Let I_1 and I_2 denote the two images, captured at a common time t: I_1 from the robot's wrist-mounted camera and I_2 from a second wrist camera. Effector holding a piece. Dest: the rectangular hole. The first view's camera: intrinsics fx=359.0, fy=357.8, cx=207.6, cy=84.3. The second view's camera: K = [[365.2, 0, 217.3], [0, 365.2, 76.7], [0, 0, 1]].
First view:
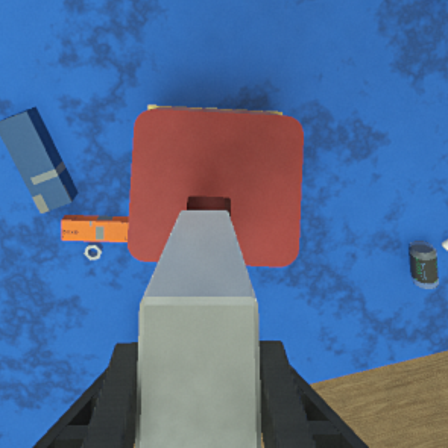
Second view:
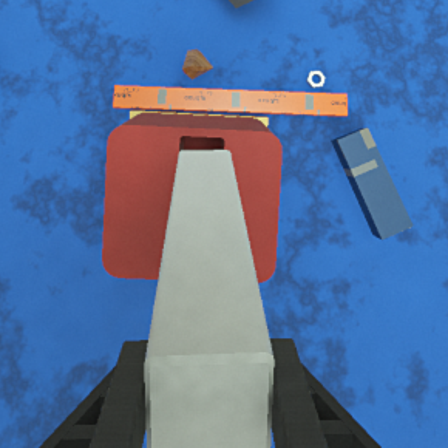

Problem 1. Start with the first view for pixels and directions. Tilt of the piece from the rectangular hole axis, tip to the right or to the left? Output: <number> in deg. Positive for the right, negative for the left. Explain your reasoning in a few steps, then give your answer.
Tip at [204, 245]
50 mm back along its center line: [202, 278]
If it were straight, that would be at [205, 297]
The difference has a component of 2.1 px to the left
At about 2.53 px/mm, that's 2.1 / 2.53 = 0.8 mm
Its back end leans asin(0.8 / 50) = 1° that way, so its tip points to the right
=> 1
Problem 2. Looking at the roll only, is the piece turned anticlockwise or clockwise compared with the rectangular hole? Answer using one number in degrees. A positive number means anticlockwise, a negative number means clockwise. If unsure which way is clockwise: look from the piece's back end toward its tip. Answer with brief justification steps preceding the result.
Across its tip, its midline runs from [181, 245] to [226, 245]
Matched to the rectangular hole, that would run from [181, 243] to [226, 246]
So it's rolled about 3° anticlockwise
=> 3
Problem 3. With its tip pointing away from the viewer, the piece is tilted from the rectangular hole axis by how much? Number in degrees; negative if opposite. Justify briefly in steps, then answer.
If it were straight, the piece would be seen about 22° from end-on
It's seen about 14° from end-on
Its back end leans 22 - 14 = 8° toward the viewer, so its tip points away from the viewer
=> 8
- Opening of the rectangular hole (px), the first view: [208, 226]
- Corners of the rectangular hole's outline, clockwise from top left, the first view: [187, 195], [231, 197], [228, 256], [184, 254]
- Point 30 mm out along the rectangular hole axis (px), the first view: [209, 246]
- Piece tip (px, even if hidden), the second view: [204, 181]
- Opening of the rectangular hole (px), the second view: [200, 166]
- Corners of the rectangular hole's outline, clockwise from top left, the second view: [179, 135], [224, 137], [221, 197], [176, 195]
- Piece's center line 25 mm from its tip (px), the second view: [205, 206]
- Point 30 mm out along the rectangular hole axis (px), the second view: [199, 182]
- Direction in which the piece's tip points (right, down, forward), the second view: [-0.04, -0.17, 0.98]
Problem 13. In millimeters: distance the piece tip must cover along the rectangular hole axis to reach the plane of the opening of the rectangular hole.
Unclear from this far: roughly 26 to 50 mm. A closer look would settle it.
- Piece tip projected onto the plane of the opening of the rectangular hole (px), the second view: [205, 167]
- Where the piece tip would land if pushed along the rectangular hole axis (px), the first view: [203, 225]
